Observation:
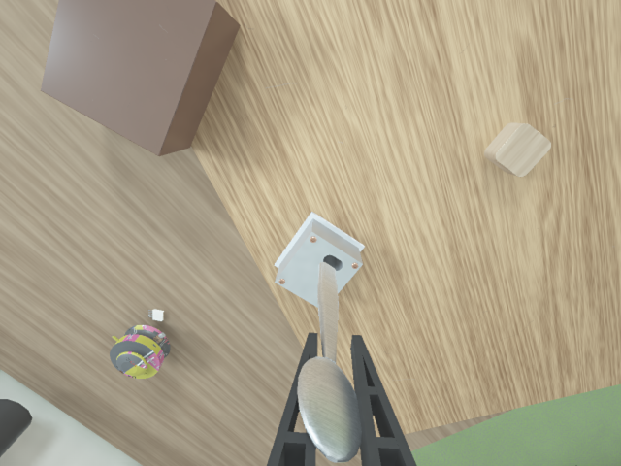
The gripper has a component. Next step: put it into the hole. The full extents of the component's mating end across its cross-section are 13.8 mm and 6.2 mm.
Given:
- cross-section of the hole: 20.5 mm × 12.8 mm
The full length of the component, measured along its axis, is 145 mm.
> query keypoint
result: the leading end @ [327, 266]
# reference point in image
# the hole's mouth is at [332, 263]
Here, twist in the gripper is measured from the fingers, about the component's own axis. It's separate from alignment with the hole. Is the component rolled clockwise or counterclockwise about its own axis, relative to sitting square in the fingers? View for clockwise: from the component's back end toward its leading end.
Clockwise
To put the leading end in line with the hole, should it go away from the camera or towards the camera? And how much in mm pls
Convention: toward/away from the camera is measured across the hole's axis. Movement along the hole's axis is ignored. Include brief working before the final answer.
Leading end at [327, 266], hole at [332, 263]
Gap along the axis ≈ 55.5 mm
Pushed straight in, it lands at [326, 237]
Its miss has a component of 25.8 px towards the camera
Scale that way ≈ 0.95 px/mm
Offset = 25.8 / 0.95 = 27.2 mm
Final answer: Away, 27.2 mm
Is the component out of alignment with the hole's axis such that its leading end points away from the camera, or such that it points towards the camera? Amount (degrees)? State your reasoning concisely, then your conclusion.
If it were straight, the component would be seen about 29° from end-on
It's seen about 23° from end-on
Its back end leans 29 - 23 = 6° towards the camera, so its leading end points away from the camera
Final answer: Away, 6°
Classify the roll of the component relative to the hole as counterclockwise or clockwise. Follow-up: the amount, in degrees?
Counterclockwise, 1°
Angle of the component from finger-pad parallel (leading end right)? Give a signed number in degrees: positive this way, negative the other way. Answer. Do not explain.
+1
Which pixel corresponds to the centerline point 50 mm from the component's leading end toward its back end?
[327, 299]
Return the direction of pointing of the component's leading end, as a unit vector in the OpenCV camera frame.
[0.04, -0.28, 0.96]
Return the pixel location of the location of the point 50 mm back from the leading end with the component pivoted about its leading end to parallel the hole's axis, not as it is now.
[328, 306]
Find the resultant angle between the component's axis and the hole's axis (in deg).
6°
